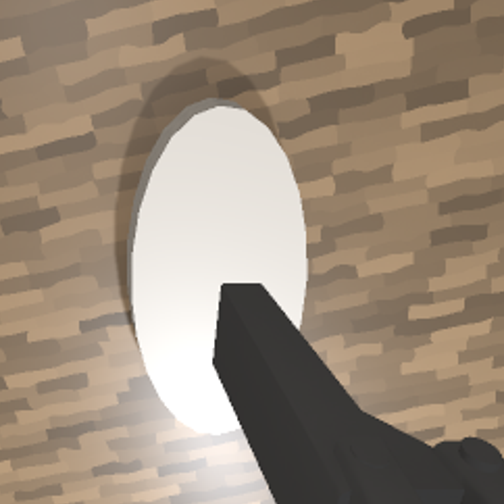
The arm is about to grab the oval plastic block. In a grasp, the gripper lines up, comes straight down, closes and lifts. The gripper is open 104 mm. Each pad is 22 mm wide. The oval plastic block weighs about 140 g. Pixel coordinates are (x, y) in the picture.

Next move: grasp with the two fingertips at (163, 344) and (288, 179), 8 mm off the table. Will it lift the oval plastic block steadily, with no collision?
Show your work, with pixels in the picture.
Way in: a finger hits the oval plastic block at (274, 172).
Answer: No
